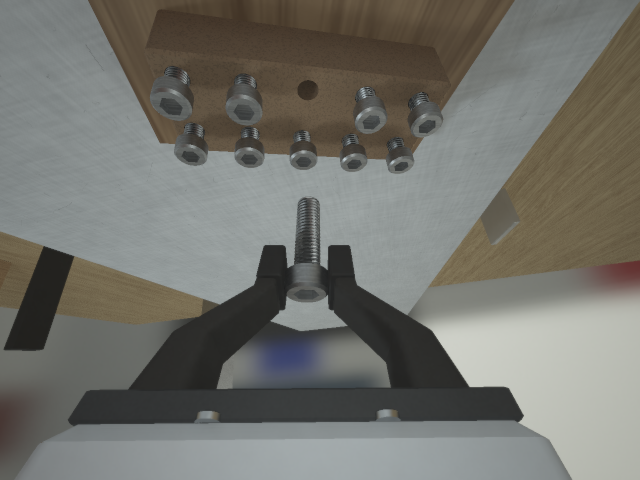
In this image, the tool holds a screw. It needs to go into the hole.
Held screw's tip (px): (308, 203)
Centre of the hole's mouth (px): (307, 90)
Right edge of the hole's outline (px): (318, 89)
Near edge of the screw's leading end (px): (307, 195)
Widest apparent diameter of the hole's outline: 21 px
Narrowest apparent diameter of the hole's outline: 20 px
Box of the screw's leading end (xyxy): [297, 195, 319, 211]
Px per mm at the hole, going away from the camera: 1.9
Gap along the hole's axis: 56 mm
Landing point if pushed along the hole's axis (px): (301, 113)
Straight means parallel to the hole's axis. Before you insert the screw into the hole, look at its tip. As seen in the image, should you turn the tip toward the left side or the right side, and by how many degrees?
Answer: The left side, 4.1 degrees
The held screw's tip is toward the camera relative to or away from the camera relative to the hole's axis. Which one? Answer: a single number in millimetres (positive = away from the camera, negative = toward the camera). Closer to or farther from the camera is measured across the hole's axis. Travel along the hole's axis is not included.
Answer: +13
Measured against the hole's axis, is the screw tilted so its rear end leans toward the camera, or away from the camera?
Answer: Toward
